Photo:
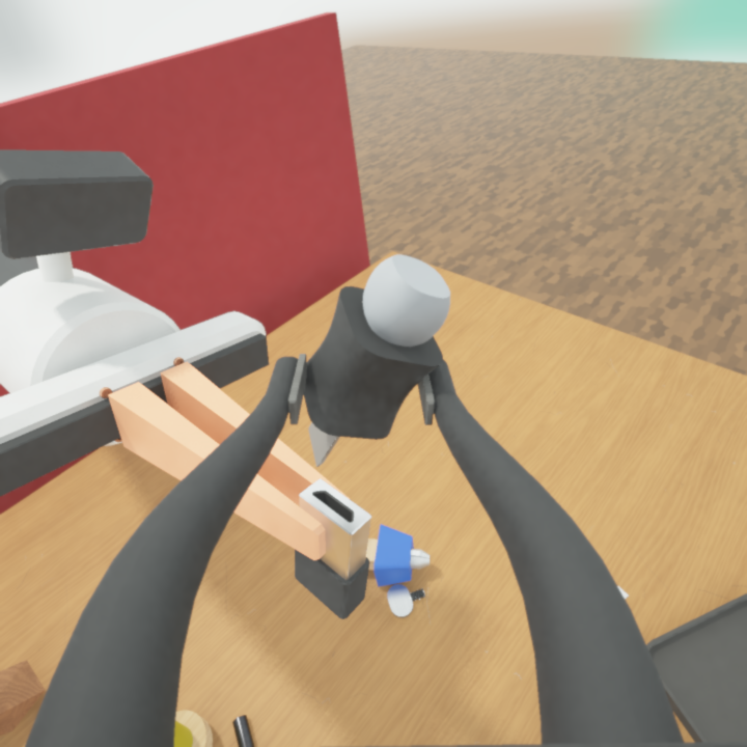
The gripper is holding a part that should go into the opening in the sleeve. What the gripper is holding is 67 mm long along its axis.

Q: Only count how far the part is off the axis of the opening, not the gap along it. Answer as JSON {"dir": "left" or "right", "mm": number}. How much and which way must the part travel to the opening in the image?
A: {"dir": "right", "mm": 6.8}
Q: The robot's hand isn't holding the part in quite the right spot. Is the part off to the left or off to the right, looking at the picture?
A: It's off to the left.
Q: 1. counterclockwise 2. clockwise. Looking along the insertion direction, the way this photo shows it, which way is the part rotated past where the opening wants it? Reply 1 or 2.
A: 2
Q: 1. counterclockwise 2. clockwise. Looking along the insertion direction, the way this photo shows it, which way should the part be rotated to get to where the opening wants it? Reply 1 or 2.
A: 1
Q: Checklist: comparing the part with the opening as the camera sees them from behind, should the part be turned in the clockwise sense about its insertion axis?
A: No
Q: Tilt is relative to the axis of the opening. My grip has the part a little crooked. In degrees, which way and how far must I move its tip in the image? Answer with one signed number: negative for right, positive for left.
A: -21°
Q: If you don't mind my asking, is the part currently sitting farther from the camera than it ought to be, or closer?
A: farther
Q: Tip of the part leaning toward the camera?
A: No
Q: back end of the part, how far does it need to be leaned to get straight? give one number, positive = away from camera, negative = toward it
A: +6°
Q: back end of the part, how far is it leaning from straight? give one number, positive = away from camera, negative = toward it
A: -6°
